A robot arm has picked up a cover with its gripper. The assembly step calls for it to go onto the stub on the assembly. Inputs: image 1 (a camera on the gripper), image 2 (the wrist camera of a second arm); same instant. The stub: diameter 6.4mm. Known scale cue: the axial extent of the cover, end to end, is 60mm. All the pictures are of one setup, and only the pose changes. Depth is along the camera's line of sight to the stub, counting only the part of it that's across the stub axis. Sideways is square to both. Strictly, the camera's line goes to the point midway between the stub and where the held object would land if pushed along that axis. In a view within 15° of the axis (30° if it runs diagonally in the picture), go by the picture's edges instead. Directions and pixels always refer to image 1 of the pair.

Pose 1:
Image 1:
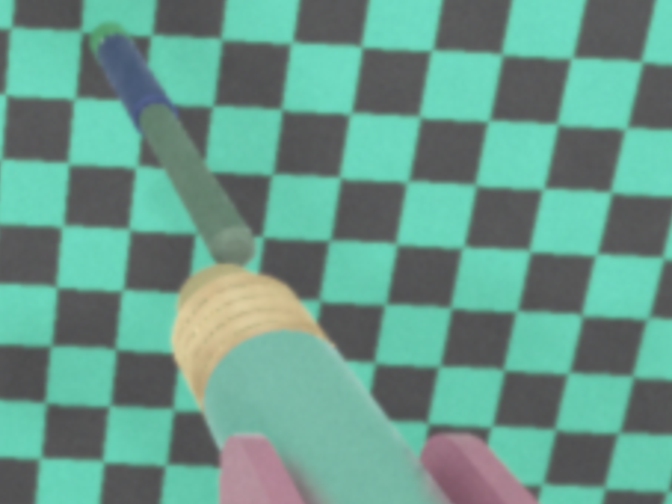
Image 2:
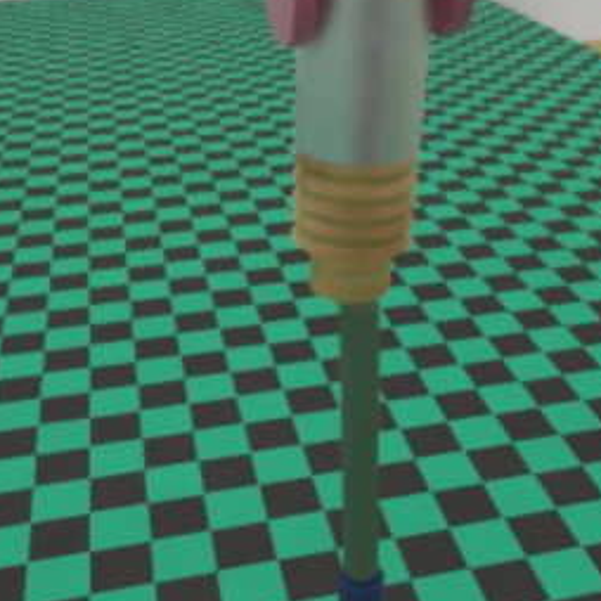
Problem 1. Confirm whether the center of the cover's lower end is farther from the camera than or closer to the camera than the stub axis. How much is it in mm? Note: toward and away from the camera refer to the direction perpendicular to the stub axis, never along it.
farther, 2.8 mm
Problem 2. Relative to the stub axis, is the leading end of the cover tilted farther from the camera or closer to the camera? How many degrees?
closer, 3 deg
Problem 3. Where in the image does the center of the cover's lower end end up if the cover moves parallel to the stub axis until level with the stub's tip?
[210, 285]

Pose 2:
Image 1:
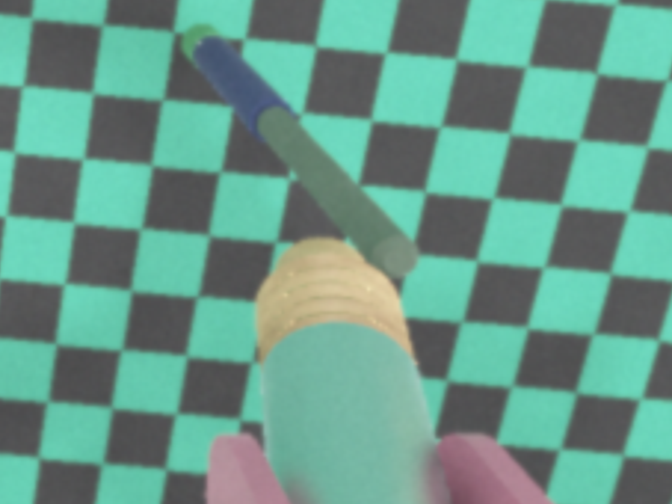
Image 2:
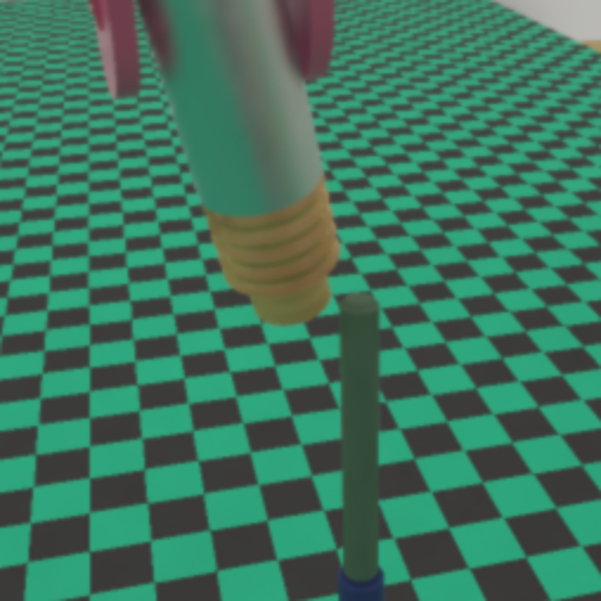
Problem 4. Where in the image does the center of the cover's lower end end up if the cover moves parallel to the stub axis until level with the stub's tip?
[315, 267]

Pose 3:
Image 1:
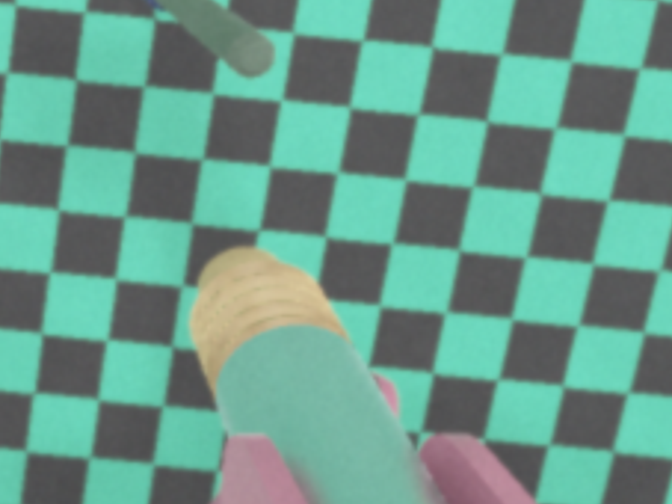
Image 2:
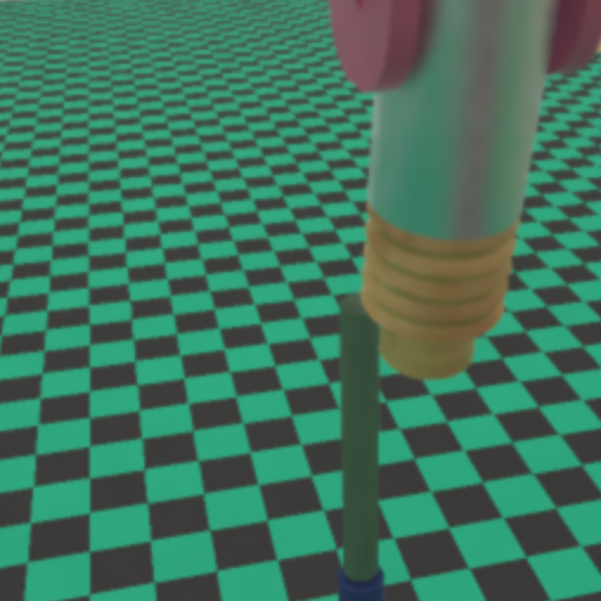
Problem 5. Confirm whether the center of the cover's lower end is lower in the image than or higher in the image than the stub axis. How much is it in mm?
lower, 29.7 mm
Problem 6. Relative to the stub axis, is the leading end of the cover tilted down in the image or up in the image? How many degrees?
up, 9 deg
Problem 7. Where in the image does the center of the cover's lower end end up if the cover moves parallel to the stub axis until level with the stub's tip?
[227, 262]
